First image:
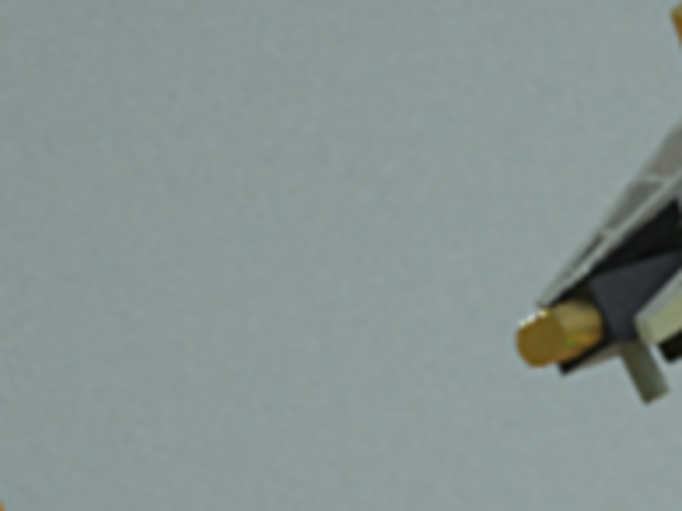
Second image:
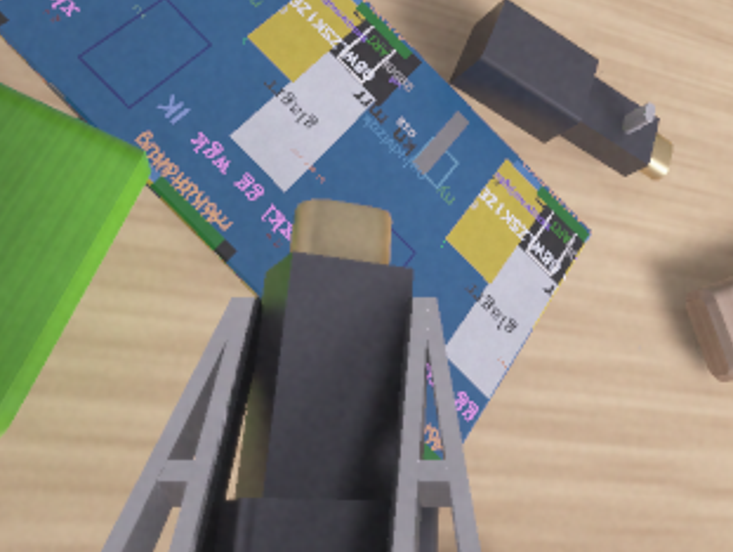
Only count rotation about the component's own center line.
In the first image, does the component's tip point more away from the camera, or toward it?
Toward
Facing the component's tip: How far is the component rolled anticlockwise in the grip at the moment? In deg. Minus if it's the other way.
29
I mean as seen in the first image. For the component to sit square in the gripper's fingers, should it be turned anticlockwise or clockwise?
Clockwise
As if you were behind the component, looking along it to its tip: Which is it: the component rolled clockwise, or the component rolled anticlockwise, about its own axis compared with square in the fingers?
Clockwise
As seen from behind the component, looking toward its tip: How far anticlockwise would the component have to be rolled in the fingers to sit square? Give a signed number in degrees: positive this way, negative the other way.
29
